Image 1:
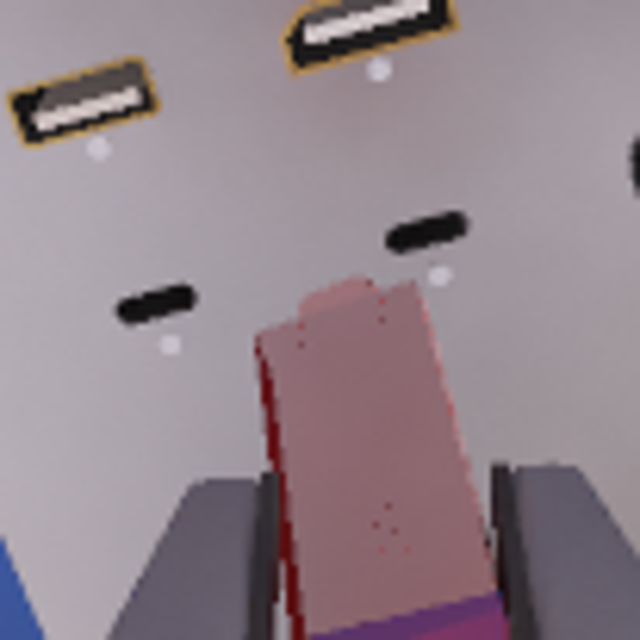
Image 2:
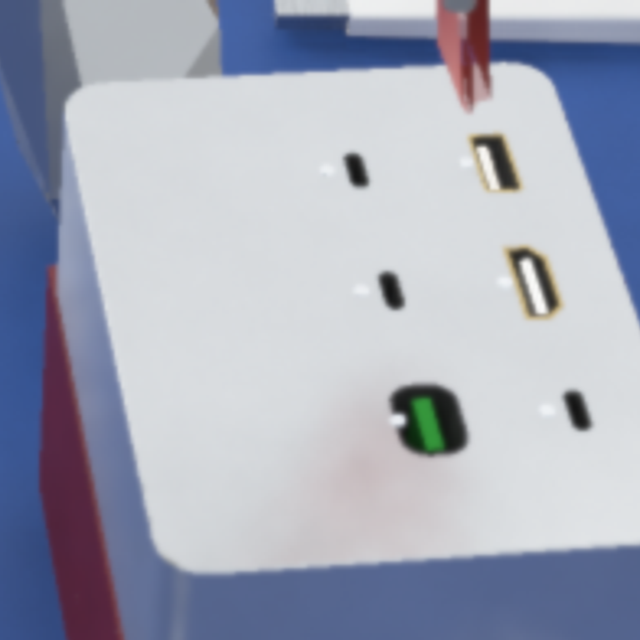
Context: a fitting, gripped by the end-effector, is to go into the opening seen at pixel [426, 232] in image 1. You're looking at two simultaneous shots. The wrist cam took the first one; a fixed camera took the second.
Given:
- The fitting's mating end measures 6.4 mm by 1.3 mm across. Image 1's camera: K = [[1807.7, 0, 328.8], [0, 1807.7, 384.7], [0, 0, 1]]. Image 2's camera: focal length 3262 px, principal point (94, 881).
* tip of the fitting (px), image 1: (335, 290)
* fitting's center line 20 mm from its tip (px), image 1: (365, 445)
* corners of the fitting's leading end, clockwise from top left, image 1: (302, 295), (364, 273), (368, 284), (306, 306)
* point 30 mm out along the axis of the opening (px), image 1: (443, 379)
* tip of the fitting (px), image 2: (464, 101)
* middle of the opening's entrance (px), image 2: (391, 290)
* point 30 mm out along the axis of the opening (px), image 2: (417, 114)
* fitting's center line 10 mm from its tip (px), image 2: (463, 43)
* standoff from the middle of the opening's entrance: 0.027 m
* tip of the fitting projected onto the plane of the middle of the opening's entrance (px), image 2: (439, 257)
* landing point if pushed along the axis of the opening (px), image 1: (336, 170)
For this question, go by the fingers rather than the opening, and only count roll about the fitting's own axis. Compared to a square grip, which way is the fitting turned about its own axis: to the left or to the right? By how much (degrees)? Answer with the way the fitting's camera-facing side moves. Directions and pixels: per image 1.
15.7° left
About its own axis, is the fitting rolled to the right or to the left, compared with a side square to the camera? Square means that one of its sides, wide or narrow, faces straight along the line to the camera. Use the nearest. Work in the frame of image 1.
left
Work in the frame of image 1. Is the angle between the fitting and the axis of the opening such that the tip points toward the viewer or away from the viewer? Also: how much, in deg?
8.5° toward
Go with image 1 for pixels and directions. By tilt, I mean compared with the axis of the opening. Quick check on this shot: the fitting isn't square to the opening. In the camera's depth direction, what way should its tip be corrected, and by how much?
Away from the camera, 8.5°
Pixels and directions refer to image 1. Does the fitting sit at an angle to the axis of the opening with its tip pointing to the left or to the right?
left
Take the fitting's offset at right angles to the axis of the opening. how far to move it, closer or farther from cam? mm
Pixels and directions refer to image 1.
farther, 7 mm
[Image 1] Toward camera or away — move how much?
7 mm away from the camera.
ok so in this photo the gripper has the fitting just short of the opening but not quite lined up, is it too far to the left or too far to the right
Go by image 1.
too far to the left
